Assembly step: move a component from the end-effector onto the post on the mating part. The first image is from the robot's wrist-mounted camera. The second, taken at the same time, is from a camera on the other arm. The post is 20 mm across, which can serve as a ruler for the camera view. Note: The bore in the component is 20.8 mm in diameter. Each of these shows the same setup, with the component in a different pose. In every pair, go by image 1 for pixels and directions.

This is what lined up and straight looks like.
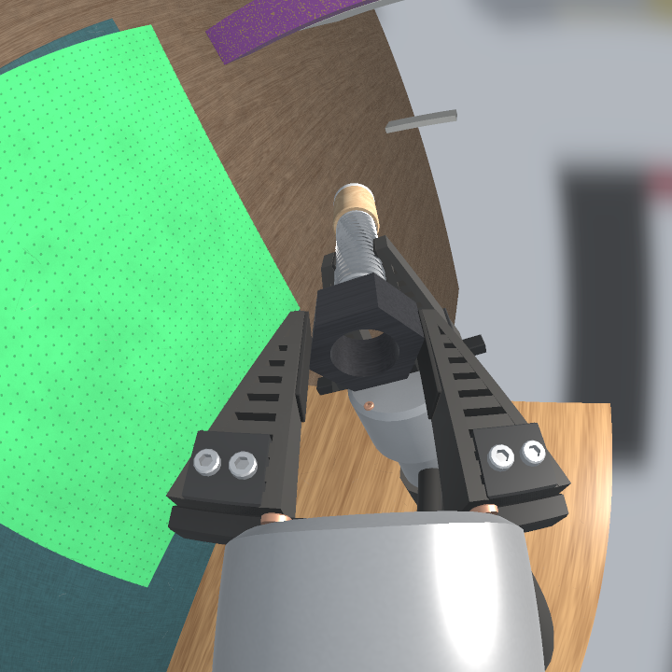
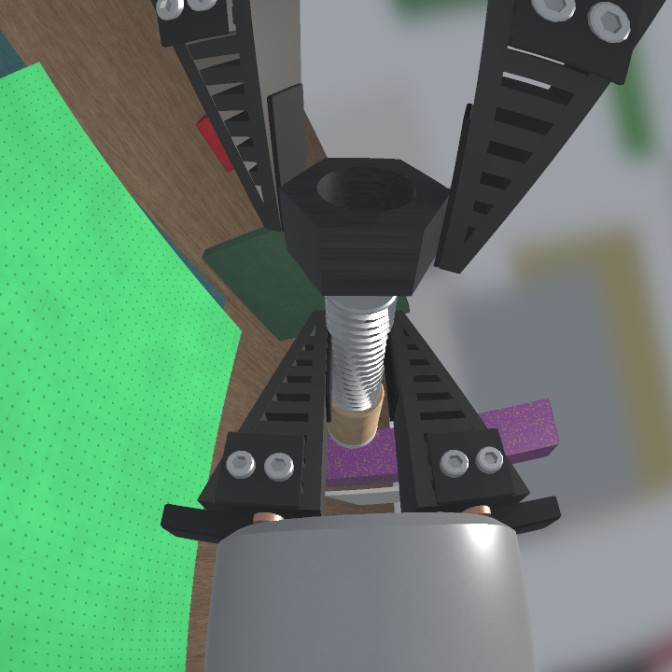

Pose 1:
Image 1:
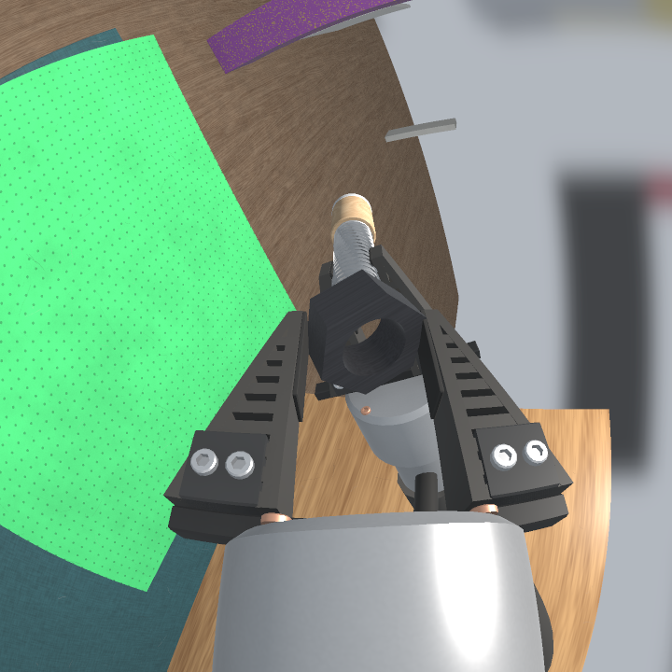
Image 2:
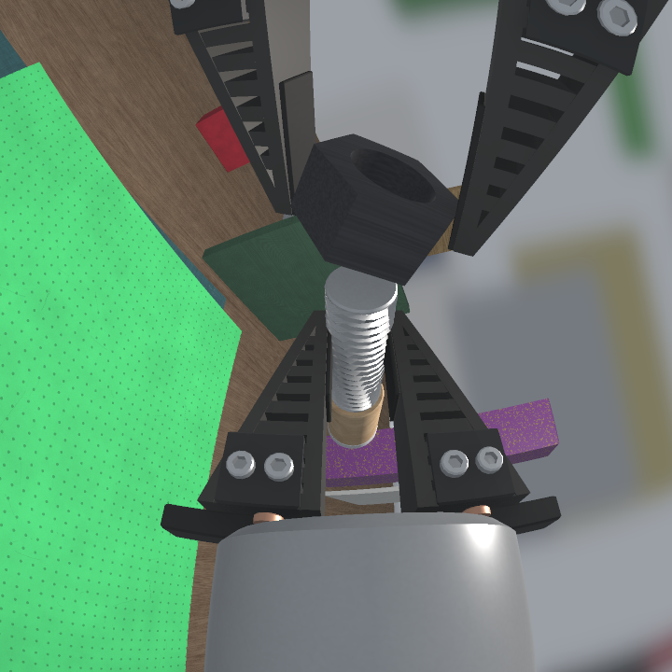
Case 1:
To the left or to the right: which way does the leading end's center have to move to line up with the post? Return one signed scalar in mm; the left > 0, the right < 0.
-1.4

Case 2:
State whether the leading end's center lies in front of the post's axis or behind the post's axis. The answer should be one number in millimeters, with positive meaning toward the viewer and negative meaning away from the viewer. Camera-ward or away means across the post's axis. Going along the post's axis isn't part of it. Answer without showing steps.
4.1

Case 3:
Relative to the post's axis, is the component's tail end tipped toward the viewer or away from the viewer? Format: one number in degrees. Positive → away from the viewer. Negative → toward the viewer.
-6

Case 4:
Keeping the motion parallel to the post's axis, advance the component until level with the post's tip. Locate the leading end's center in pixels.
[352, 295]

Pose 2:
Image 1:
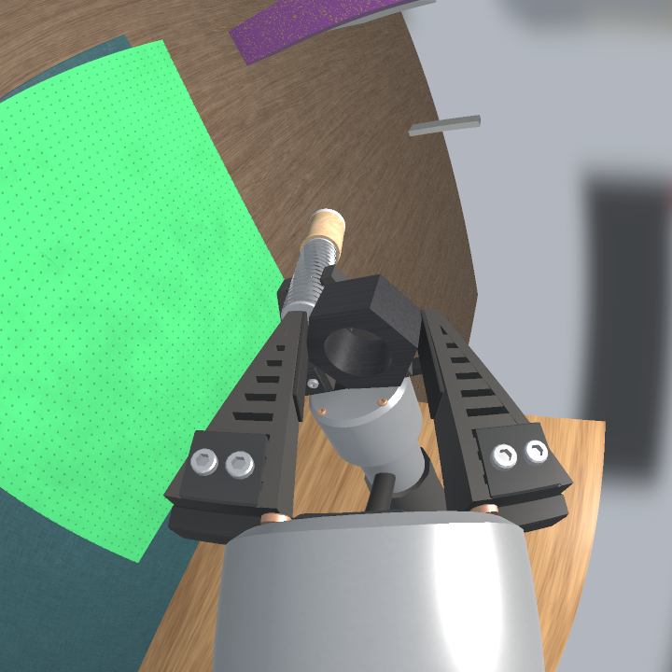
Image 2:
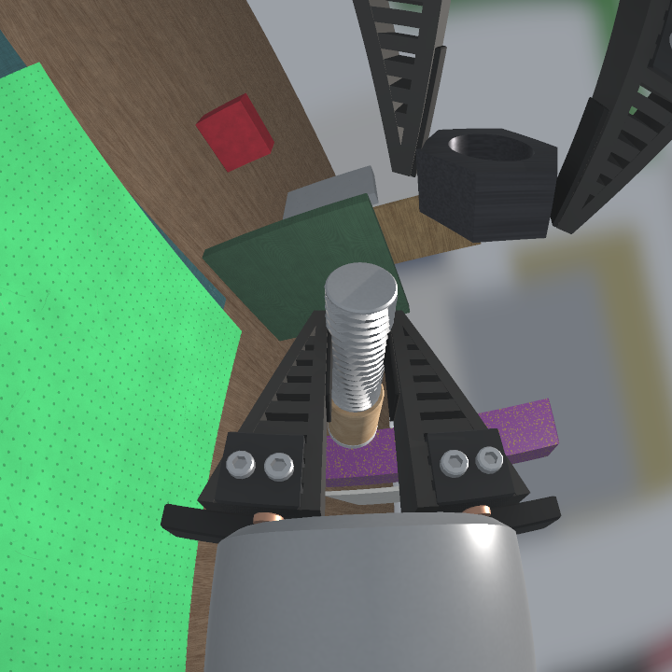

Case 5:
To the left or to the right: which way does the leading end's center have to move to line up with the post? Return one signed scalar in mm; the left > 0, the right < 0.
24.1

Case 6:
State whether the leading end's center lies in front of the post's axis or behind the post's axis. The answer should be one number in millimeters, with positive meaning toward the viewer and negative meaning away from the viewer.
23.8

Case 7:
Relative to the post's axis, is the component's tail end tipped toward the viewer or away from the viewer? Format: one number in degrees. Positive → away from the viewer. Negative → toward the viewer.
2

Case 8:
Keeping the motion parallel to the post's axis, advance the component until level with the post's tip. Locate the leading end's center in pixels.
[369, 283]

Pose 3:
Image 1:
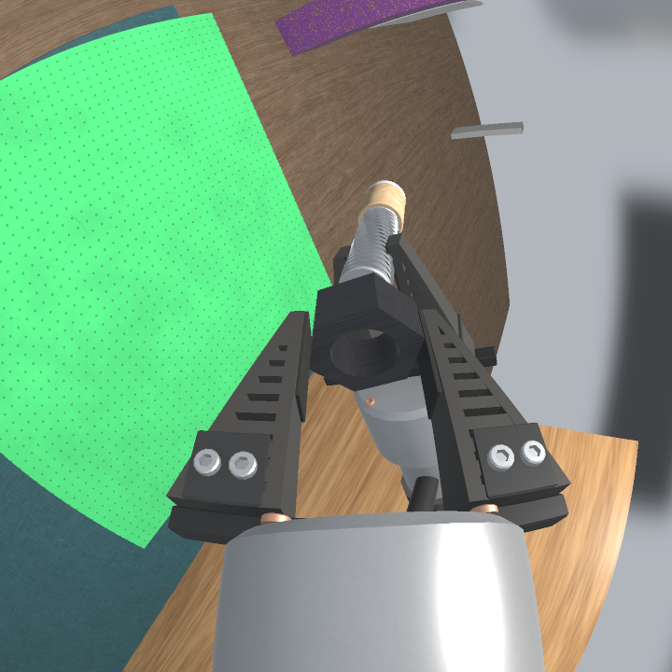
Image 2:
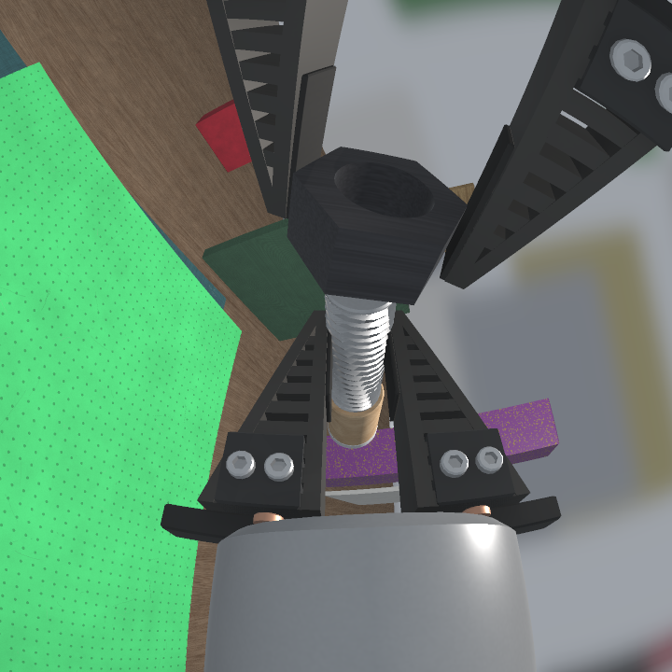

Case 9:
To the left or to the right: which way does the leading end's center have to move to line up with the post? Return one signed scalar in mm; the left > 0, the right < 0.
1.4

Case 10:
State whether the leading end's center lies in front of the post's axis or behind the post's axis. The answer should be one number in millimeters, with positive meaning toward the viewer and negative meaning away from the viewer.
-1.4

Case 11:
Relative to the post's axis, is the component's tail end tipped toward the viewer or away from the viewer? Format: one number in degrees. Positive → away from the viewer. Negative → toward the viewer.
-2

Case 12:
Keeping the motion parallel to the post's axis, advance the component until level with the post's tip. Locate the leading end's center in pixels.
[367, 293]

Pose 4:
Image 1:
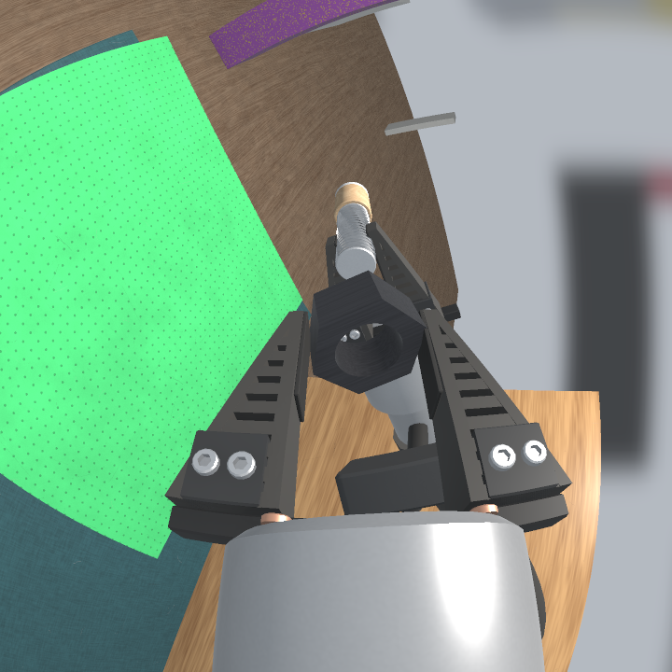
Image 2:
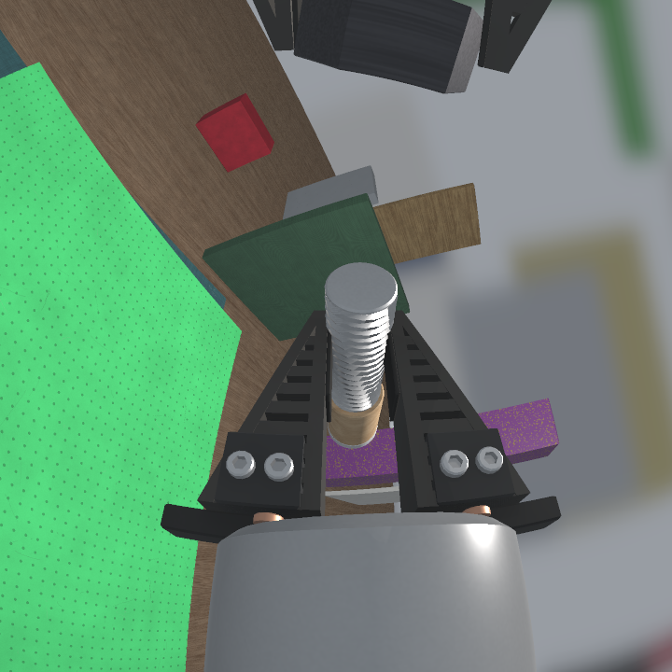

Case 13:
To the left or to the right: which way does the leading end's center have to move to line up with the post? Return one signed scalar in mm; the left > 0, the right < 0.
-0.3

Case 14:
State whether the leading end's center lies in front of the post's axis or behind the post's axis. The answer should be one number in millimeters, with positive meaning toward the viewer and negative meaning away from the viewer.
11.4

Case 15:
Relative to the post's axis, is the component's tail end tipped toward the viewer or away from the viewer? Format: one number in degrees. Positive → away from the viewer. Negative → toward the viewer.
-4

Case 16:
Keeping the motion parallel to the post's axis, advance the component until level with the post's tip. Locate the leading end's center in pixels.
[354, 244]
